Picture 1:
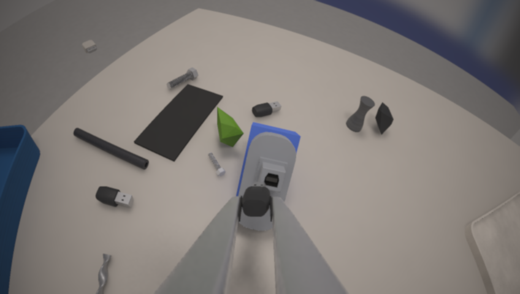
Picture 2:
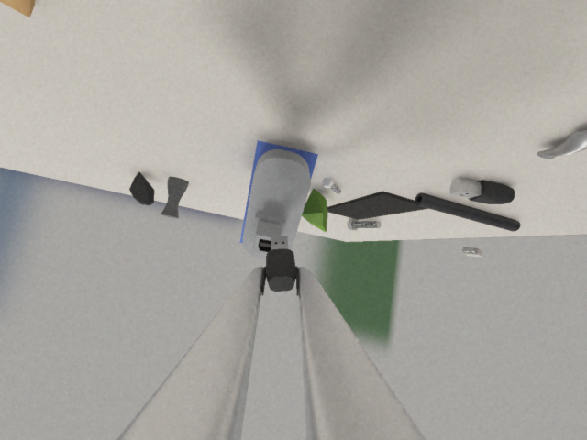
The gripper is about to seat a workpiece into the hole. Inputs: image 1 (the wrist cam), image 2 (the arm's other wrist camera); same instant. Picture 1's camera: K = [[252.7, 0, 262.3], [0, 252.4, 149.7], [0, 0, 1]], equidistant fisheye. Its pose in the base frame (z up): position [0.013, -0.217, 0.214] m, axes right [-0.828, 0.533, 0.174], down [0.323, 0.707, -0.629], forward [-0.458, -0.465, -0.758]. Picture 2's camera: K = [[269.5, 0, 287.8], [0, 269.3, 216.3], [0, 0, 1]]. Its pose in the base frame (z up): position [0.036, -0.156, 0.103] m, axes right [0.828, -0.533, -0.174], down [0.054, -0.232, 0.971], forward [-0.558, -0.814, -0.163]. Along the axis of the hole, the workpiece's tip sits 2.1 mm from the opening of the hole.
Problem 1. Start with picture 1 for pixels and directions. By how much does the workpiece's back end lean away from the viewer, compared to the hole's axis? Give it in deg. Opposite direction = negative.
-1.0

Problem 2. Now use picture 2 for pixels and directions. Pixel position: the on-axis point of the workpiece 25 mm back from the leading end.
(281, 276)

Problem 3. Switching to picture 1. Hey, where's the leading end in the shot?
(259, 188)

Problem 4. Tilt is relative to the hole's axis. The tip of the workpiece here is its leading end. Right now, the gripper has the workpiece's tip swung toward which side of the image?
Right

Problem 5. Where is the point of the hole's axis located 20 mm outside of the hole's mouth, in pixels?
(273, 192)

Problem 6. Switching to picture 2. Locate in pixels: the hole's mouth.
(266, 246)

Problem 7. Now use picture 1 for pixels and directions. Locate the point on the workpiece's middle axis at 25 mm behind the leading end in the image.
(255, 204)

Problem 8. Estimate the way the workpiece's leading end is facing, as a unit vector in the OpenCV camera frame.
[0.06, -0.17, 0.98]

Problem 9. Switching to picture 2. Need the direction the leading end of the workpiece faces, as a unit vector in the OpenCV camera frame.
[-0.06, -0.52, 0.85]

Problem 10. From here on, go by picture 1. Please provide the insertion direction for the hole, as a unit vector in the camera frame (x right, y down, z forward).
[0.00, -0.18, 0.98]

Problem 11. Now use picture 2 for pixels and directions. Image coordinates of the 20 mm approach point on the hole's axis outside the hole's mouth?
(263, 272)

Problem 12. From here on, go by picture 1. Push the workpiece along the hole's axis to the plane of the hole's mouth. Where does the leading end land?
(259, 187)

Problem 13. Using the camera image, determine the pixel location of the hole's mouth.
(271, 180)

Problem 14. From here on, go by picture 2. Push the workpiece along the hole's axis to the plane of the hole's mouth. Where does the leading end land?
(279, 239)

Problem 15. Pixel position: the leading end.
(279, 241)

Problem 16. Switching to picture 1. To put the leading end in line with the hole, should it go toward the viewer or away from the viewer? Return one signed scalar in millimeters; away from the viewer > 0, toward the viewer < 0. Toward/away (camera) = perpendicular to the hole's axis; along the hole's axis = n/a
-4

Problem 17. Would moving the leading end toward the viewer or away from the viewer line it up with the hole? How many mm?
Toward, 4 mm
